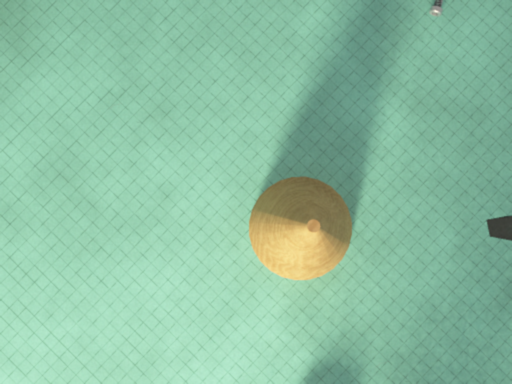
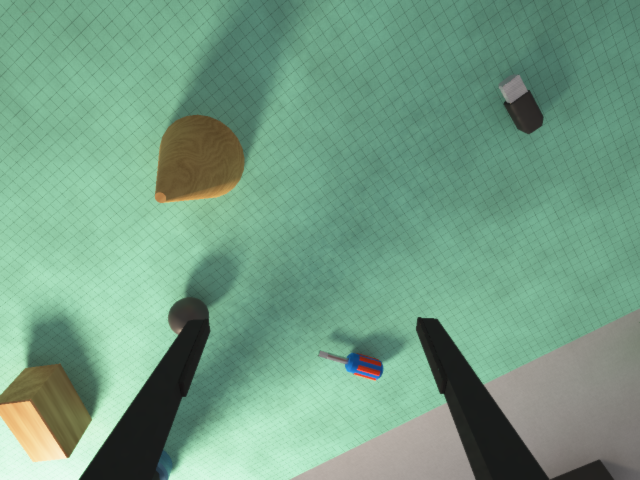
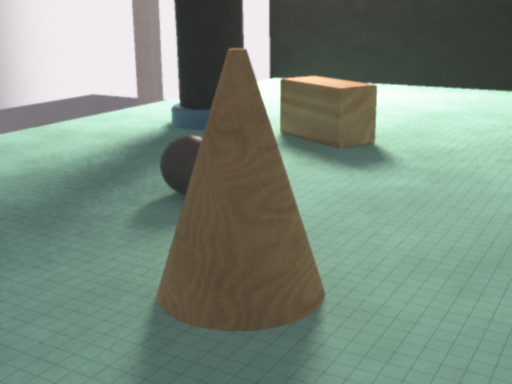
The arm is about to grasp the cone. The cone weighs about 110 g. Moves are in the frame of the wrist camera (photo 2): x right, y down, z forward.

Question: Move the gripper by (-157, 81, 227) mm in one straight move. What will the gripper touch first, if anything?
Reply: Nothing
